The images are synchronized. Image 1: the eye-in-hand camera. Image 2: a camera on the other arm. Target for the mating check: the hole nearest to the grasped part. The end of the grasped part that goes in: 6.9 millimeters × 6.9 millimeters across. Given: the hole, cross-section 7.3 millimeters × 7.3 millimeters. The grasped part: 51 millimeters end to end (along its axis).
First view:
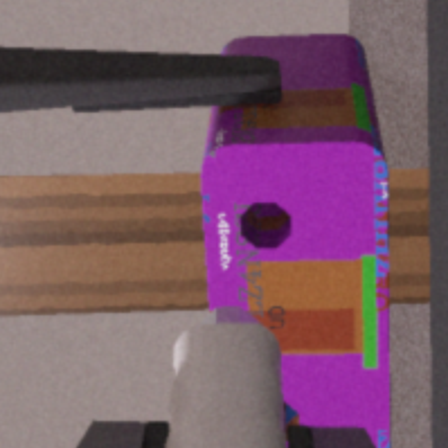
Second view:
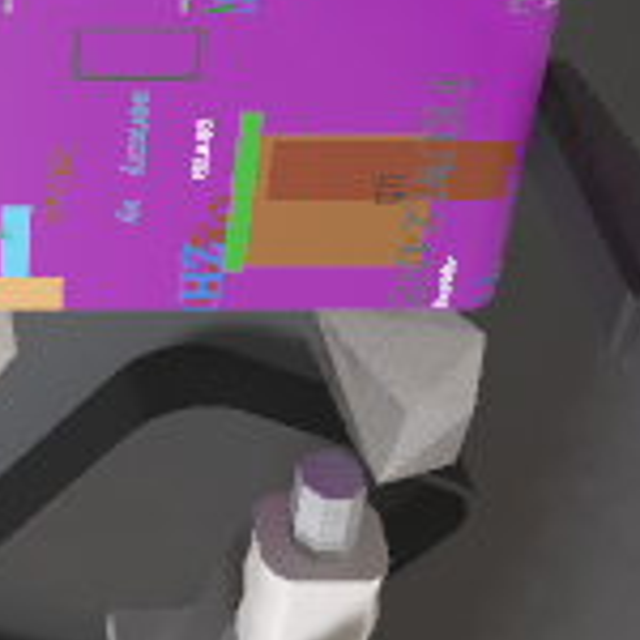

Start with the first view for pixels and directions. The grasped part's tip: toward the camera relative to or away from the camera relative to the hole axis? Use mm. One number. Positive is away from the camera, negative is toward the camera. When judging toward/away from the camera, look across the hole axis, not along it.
0
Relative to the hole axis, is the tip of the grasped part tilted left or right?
left
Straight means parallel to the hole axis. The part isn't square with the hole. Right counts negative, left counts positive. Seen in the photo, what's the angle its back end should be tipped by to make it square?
2°
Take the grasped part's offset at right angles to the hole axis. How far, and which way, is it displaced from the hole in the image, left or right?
4 mm left
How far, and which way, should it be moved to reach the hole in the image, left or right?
4 mm right
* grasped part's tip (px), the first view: (229, 330)
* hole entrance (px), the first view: (265, 225)
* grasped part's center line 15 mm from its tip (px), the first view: (228, 403)
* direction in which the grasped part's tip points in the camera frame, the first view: [0.03, -0.32, 0.95]
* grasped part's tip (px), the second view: (332, 474)
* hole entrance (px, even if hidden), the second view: (356, 250)
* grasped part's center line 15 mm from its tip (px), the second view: (314, 564)
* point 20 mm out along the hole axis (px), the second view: (332, 393)
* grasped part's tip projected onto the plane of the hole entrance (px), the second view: (367, 276)
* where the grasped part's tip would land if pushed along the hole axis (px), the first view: (238, 225)
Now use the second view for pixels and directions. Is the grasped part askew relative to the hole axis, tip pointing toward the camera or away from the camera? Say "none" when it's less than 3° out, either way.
none
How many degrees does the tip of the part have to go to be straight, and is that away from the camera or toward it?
2°, away from the camera
